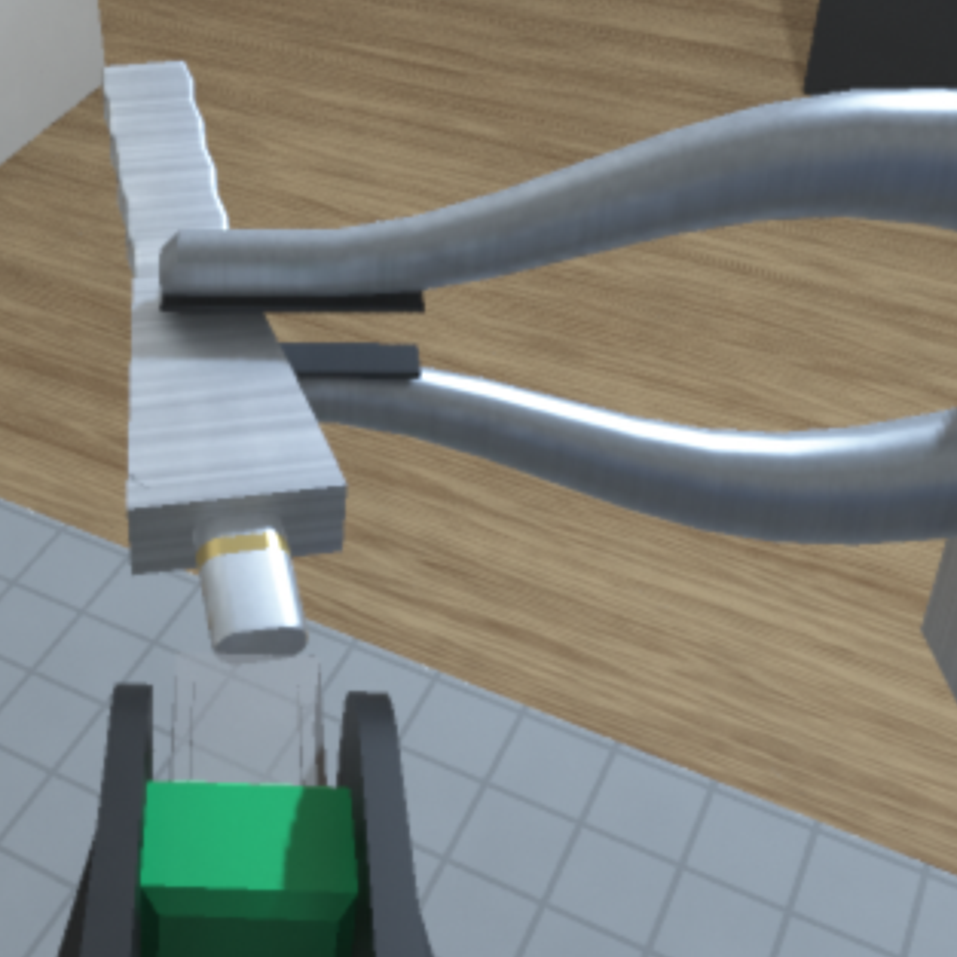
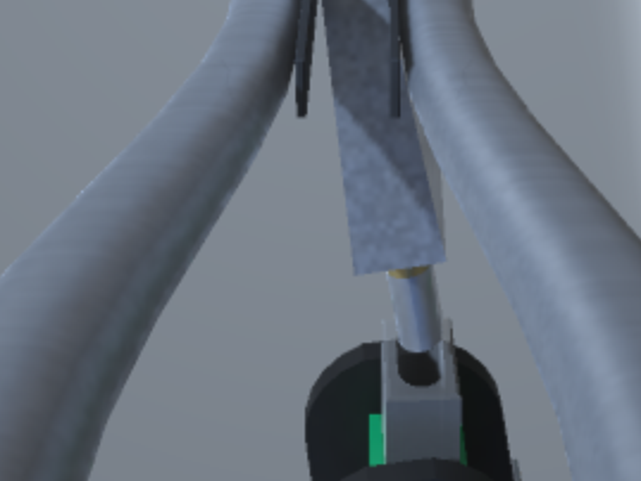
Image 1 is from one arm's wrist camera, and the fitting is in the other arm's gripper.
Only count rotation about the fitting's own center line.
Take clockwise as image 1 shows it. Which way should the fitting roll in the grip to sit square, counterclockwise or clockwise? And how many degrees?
Clockwise, 1°
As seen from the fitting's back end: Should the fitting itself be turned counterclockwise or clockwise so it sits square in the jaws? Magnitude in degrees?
Counterclockwise, 1°
